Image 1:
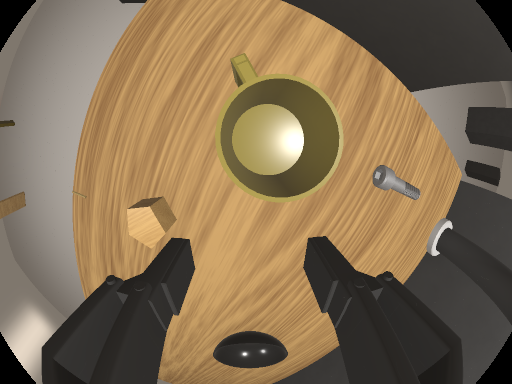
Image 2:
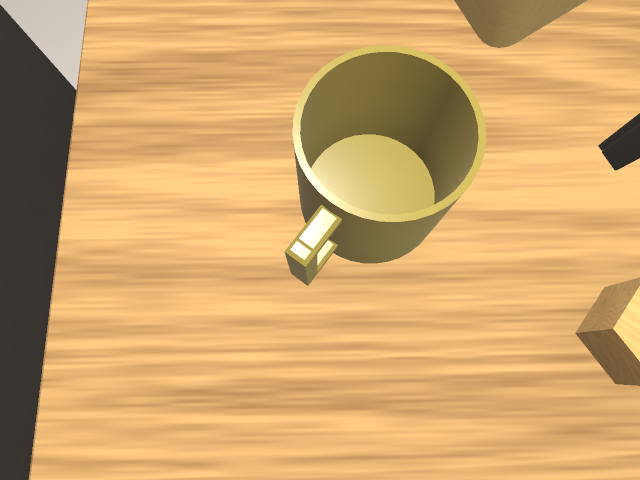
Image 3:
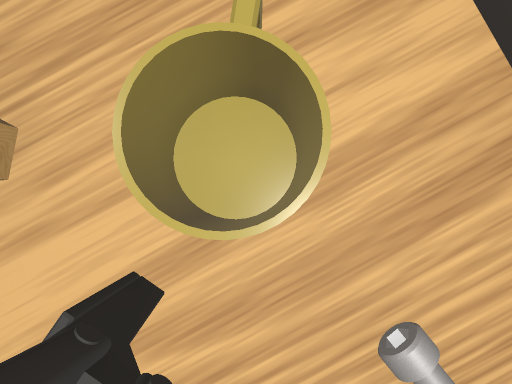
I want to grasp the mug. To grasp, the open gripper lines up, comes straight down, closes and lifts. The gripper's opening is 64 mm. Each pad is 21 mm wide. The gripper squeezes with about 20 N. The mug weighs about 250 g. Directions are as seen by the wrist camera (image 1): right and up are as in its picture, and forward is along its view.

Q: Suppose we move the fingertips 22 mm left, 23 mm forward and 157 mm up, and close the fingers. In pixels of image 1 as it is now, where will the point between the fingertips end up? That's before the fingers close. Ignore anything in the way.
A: [225, 48]

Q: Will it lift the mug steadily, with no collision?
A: No.
